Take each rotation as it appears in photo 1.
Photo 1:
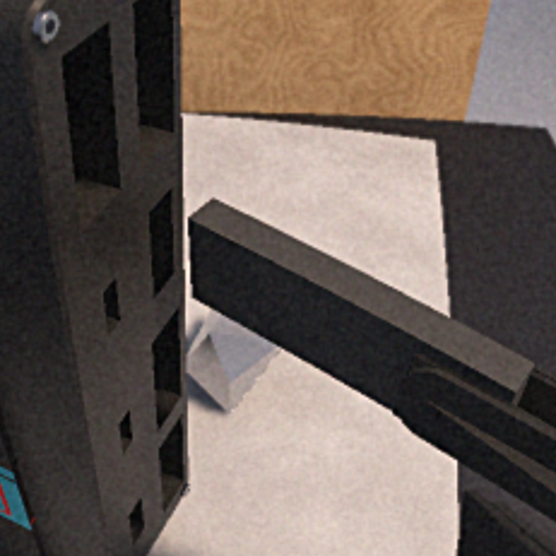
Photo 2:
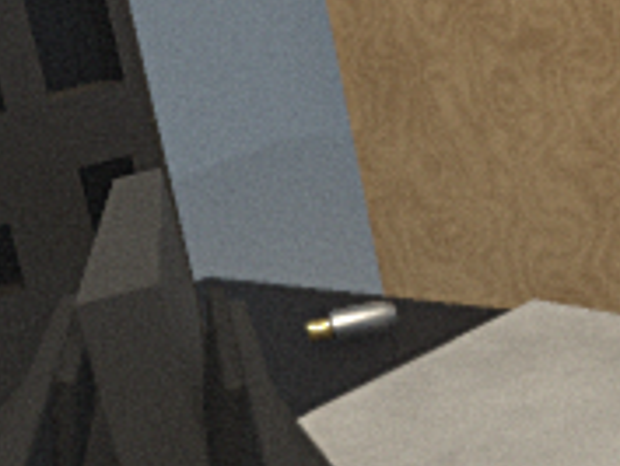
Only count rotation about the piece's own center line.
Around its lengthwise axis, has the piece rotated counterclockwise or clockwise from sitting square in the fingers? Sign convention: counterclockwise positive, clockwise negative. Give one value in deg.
17
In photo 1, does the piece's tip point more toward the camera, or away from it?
Away
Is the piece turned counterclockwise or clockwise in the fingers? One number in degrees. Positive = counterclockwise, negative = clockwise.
17
